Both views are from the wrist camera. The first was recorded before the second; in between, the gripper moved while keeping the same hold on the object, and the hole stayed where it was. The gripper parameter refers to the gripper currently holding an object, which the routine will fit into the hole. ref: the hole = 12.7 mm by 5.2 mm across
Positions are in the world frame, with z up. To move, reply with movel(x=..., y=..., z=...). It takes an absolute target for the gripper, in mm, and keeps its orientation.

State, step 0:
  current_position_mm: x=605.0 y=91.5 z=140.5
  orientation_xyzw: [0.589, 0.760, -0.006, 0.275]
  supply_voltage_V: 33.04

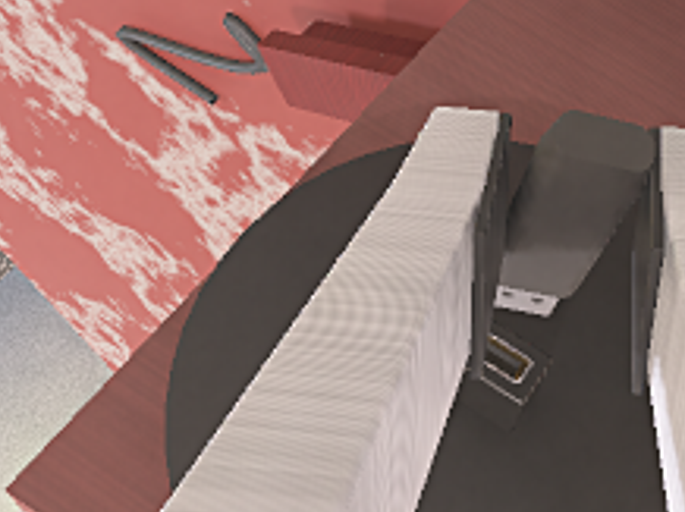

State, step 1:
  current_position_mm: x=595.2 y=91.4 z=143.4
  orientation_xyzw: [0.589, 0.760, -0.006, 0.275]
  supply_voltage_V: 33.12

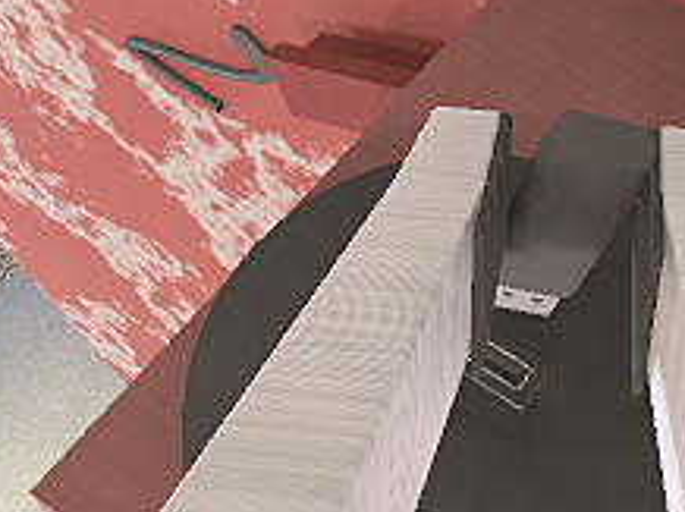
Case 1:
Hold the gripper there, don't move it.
movel(x=595.2, y=91.4, z=143.4)
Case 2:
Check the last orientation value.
[0.589, 0.760, -0.006, 0.275]
